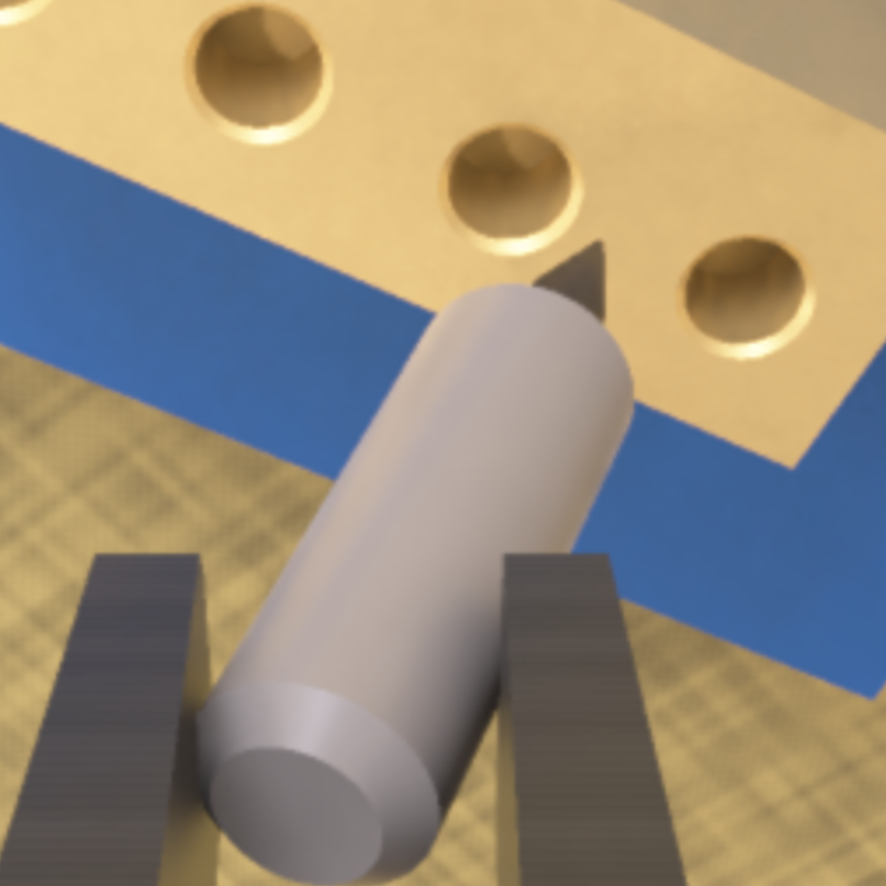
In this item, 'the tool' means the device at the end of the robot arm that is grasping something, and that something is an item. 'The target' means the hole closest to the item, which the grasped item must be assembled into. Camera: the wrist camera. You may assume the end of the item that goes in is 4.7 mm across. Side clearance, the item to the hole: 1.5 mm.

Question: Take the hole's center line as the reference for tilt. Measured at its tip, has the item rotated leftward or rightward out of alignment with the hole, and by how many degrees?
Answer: Rightward, 18°
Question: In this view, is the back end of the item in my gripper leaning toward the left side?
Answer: Yes
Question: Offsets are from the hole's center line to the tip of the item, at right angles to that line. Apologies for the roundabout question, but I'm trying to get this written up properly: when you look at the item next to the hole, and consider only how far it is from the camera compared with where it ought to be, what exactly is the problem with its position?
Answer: It's too far from the camera
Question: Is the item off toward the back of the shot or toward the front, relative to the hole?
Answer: Toward the back
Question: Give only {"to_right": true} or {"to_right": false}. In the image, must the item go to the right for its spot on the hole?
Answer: {"to_right": false}
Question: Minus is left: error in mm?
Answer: 5 mm
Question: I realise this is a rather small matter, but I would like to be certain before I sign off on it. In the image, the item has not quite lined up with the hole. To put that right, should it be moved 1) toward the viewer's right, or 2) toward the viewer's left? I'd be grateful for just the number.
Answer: 2
